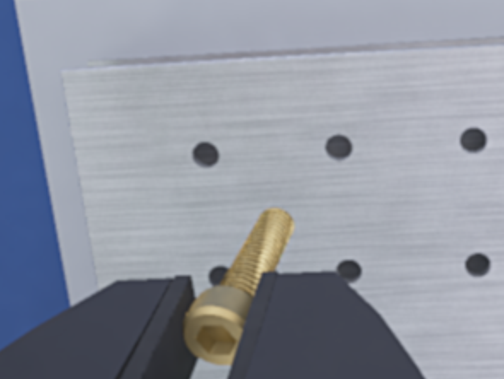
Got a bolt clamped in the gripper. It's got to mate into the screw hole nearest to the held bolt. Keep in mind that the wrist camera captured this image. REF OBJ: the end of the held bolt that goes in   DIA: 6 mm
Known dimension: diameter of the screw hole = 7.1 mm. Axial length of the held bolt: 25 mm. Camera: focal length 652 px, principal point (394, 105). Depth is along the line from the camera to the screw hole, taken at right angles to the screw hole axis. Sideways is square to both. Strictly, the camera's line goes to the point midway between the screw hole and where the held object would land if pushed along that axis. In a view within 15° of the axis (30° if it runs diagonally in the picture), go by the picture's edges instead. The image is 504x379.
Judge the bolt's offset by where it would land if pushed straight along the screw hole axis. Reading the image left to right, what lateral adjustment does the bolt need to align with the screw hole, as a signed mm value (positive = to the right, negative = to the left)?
+5.5 mm

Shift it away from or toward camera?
Away

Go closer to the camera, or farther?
Farther.

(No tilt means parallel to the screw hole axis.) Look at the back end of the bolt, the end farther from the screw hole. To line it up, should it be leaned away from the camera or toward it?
Toward it

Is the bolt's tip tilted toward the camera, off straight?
Yes.

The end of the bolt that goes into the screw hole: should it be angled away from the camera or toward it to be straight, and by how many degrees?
Away from the camera, 12.9°

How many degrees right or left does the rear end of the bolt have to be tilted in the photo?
1.7° right.

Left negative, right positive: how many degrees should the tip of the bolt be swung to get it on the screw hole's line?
-1.7°

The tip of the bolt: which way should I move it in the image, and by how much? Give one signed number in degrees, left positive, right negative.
1.7°
